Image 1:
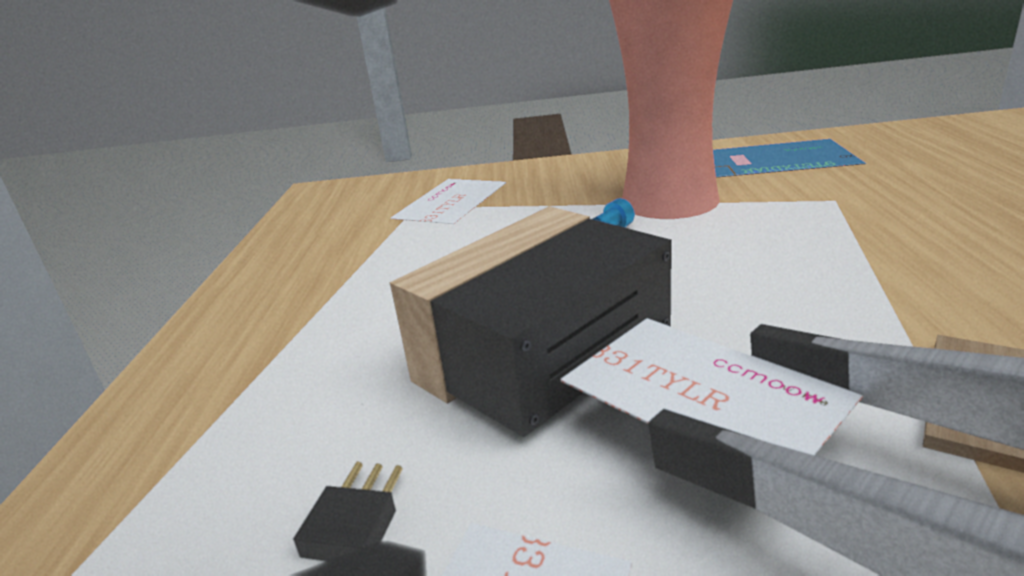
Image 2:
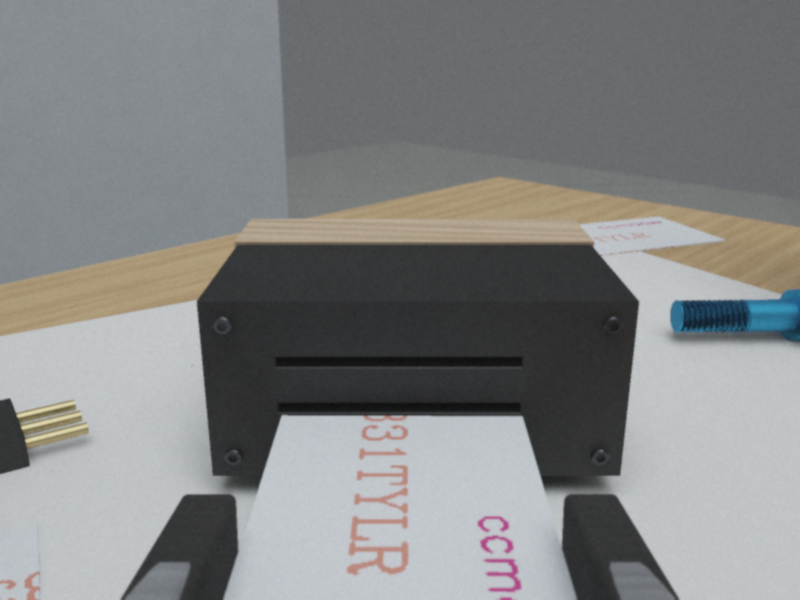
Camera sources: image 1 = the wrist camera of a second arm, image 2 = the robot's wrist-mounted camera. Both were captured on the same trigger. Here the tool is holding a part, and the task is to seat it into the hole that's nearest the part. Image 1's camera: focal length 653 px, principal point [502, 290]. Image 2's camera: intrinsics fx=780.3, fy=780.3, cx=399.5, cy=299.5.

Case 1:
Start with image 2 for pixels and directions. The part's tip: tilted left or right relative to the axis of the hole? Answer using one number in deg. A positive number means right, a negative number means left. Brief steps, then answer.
Tip at [402, 417]
50 mm back along its center line: [400, 561]
If it were straight, that would be at [402, 562]
The difference has a component of 2.2 px left
At about 6.07 px/mm, that's 2.2 / 6.07 = 0.4 mm
Its rear end leans asin(0.4 / 50) = 0° that way
So: 0
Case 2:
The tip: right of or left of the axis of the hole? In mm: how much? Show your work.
Tip at [402, 417], hole at [399, 408]
Gap along the axis ≈ 4.2 mm
Pushed straight in, it lands at [402, 408]
Its miss has a component of 2.9 px right
Scale that way ≈ 4.35 px/mm
Offset = 2.9 / 4.35 = 0.7 mm
So: Right, 0.7 mm
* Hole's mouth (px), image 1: [596, 344]
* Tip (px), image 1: [606, 347]
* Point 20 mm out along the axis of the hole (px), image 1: [638, 362]
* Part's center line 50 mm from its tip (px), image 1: [720, 395]
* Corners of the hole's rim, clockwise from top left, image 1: [549, 375], [638, 313], [638, 318], [550, 380]
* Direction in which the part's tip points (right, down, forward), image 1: [-0.68, -0.27, 0.68]
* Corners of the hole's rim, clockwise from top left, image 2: [278, 403], [519, 403], [519, 412], [278, 412]
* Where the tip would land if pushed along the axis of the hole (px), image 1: [597, 344]
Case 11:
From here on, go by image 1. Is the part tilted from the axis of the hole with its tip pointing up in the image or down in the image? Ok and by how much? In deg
0 degrees
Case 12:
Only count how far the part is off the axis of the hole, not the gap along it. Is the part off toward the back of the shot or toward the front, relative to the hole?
Toward the back
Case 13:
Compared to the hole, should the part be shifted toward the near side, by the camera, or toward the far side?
Toward the near side, 0.6 mm.
